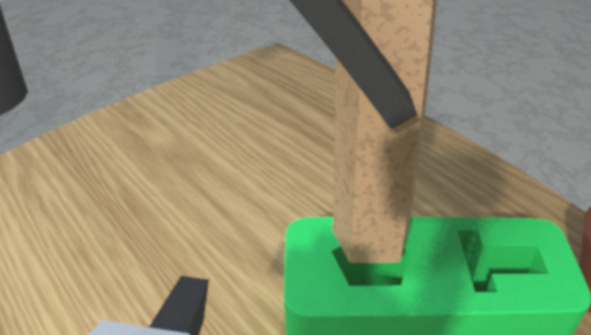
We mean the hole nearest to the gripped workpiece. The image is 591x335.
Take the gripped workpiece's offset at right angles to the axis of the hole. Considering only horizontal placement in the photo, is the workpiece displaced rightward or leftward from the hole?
It's displaced leftward.
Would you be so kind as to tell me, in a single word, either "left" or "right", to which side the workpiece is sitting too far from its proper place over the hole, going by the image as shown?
left
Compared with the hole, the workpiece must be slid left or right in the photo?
Right
